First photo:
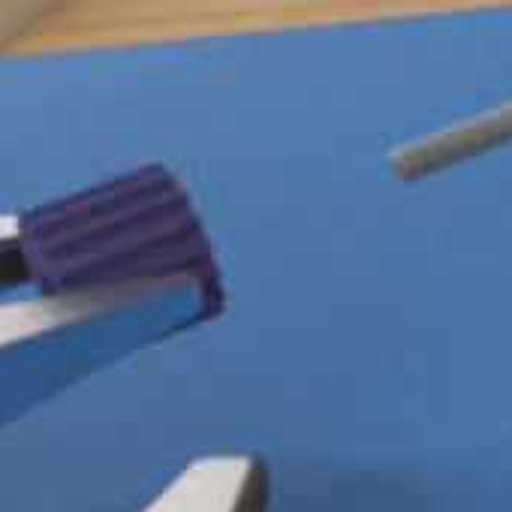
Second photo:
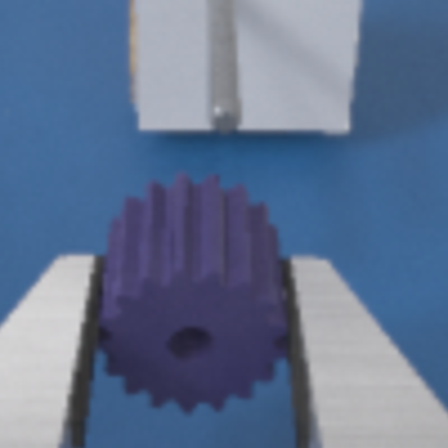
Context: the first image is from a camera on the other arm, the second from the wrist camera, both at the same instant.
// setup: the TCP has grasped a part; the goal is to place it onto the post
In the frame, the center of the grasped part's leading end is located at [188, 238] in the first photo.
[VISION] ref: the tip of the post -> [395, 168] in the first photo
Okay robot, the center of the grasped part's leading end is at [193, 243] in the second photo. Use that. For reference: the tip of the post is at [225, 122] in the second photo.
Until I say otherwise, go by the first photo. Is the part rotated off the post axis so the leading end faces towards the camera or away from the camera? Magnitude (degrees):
0°

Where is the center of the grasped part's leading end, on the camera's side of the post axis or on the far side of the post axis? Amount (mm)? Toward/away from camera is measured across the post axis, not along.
Far side, 5.1 mm

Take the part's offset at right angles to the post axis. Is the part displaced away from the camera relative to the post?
Yes

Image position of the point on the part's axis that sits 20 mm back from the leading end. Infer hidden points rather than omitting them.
[61, 288]

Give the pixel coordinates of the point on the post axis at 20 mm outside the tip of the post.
[279, 215]

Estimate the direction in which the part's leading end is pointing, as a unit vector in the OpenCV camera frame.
[0.84, -0.40, 0.37]

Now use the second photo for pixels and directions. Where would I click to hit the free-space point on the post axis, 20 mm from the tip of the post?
[228, 190]

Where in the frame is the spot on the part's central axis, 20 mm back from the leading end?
[192, 336]

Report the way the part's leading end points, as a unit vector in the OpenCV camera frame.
[0.01, -0.59, 0.81]

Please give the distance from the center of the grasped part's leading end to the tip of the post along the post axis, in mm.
32.9 mm

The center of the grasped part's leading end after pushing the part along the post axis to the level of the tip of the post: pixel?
[193, 125]

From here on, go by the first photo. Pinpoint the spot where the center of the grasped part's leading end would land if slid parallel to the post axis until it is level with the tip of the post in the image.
[380, 162]

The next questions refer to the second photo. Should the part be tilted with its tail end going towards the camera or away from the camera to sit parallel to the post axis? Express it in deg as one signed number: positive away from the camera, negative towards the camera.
0

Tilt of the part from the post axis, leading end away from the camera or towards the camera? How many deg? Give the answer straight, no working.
0°
